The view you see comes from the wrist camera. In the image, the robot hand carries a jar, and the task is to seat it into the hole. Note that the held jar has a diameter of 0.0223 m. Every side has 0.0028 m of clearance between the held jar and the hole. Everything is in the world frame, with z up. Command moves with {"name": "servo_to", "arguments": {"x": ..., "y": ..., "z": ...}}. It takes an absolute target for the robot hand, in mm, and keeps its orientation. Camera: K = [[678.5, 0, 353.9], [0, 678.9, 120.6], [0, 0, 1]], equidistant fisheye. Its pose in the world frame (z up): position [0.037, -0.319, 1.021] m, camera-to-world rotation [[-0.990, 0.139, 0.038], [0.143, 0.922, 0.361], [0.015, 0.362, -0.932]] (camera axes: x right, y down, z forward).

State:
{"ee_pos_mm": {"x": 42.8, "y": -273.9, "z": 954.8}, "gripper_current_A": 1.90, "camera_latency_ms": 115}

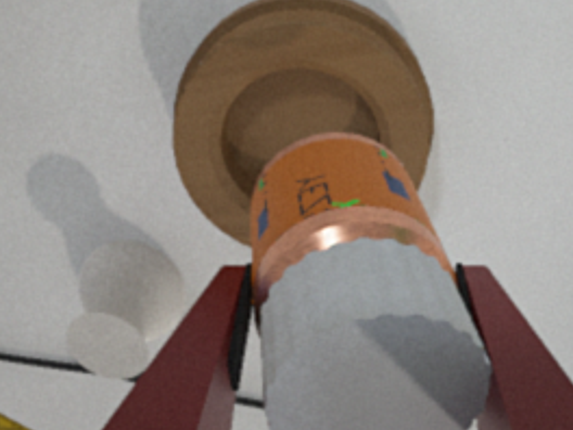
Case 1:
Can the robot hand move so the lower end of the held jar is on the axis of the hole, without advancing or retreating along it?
{"name": "servo_to", "arguments": {"x": 48.9, "y": -272.5, "z": 954.8}}
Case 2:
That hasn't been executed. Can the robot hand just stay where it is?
{"name": "servo_to", "arguments": {"x": 42.8, "y": -273.9, "z": 954.8}}
